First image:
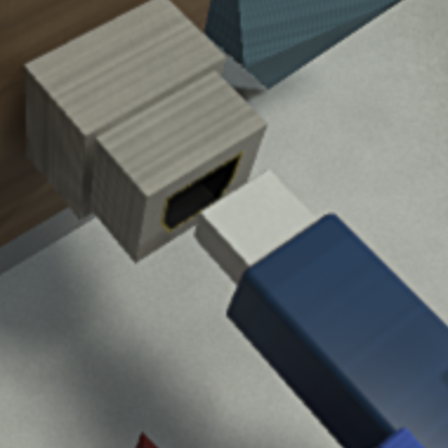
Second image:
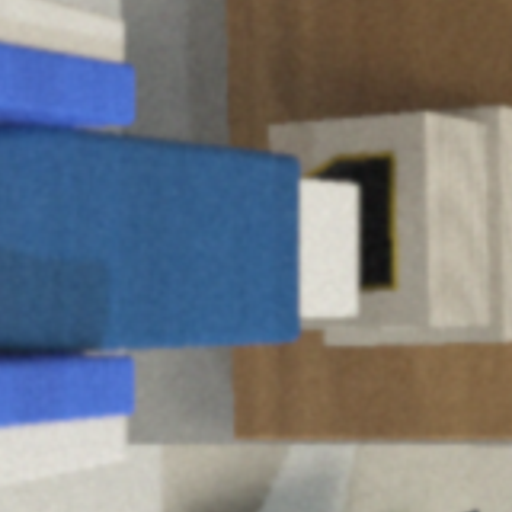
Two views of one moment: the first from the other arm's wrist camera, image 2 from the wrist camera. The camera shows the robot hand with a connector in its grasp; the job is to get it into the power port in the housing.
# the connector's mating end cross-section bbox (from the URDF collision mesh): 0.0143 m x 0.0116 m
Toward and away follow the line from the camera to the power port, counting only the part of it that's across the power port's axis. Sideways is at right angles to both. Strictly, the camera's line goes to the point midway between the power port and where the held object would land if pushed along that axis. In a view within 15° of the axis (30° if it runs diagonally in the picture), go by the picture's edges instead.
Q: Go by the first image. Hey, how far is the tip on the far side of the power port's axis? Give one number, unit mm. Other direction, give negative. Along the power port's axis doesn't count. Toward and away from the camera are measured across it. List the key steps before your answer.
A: The first image: tip at (227, 209), power port at (199, 196)
The second image: tip at (313, 251), power port at (347, 223)
Let g be the gap along the axis, d the offset away from the first image's camera, and s the offset to the right in the first image
s ≈ 1.9 mm
In the first image it looks 4.6 mm out along the axis: 0.94 g + 0.34 d = 4.6
In the second image it looks 3.4 mm across the axis (down is positive): 0.57 d + 0.82 s = 3.4
Solving: g = 3.7 mm, d = 3.2 mm
=> 3.2
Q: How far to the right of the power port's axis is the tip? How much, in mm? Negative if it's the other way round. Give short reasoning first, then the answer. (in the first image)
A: Tip at (227, 209), power port at (199, 196)
Gap along the axis ≈ 3.7 mm
Pushed straight in, it lands at (212, 193)
Its miss has a component of 11.7 px right
Scale that way ≈ 6.23 px/mm
Offset = 11.7 / 6.23 = 1.9 mm
=> 1.9
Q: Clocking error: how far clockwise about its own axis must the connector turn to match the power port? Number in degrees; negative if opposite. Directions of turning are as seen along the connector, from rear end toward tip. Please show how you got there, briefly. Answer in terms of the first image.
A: Across its tip, its midline runs from (193, 230) to (259, 188)
Matched to the power port, that would run from (193, 231) to (259, 188)
So it's rolled about 2° clockwise
=> -2
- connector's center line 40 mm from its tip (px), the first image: (411, 405)
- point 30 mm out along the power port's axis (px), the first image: (329, 340)
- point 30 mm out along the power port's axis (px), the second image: (163, 207)
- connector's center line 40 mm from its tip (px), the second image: (39, 241)
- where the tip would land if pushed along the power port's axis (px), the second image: (333, 252)
